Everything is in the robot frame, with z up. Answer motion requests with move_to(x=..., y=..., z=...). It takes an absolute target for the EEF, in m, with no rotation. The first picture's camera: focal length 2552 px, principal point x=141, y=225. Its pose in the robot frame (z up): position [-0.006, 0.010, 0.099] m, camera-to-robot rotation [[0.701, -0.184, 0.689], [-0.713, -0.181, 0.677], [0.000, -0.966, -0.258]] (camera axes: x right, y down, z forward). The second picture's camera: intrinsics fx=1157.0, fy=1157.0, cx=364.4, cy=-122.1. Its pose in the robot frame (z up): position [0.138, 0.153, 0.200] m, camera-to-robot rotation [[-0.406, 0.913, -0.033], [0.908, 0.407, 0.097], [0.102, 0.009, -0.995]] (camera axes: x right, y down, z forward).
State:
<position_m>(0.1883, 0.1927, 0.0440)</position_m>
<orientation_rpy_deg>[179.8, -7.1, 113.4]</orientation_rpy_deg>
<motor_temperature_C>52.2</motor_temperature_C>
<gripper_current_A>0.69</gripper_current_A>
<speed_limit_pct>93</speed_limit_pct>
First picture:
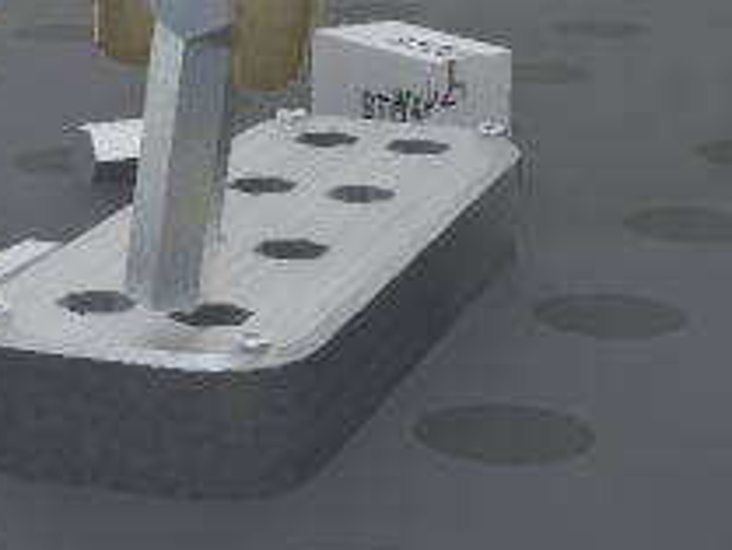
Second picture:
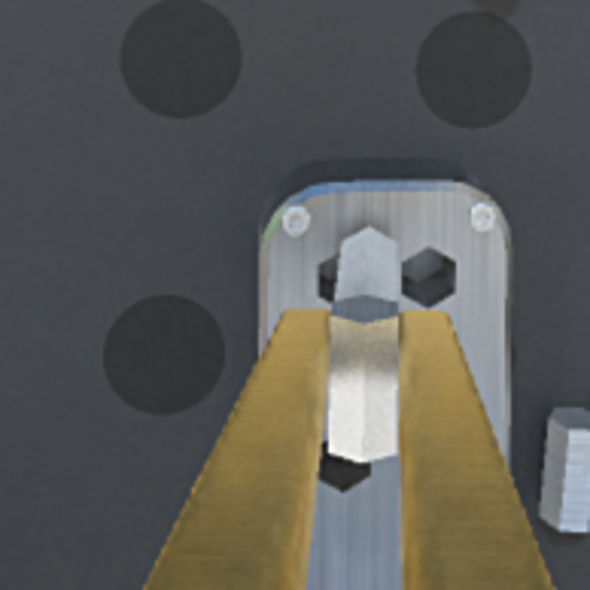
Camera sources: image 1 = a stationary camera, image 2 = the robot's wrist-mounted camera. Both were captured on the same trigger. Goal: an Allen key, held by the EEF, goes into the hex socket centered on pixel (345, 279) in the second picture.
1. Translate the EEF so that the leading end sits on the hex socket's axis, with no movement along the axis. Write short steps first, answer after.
Now at (0.1883, 0.1927, 0.0440)
Move by (0.0055, -0.0013, 0.0000)
x: 0.1883 + 0.0055 = 0.1938
y: 0.1927 - 0.0013 = 0.1914
z: 0.0440 + 0.0000 = 0.0440
Final answer: move_to(x=0.1938, y=0.1914, z=0.0440)
